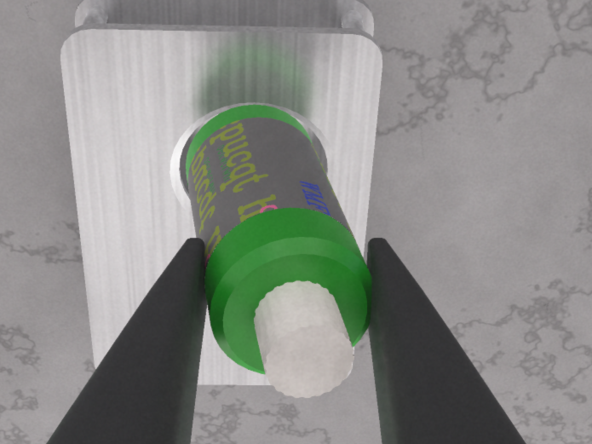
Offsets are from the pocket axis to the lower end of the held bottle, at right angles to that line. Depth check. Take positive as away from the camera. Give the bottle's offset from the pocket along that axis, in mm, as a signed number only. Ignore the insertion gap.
-10.6
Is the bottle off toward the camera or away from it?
toward
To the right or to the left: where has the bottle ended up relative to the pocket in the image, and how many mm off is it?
To the left, 1.0 mm
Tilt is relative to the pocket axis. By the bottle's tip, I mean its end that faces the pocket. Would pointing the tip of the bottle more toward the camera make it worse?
No
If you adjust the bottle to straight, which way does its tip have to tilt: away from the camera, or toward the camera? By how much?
Toward the camera, 7.0 degrees
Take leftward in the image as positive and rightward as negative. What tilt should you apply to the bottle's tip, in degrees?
-8.3°
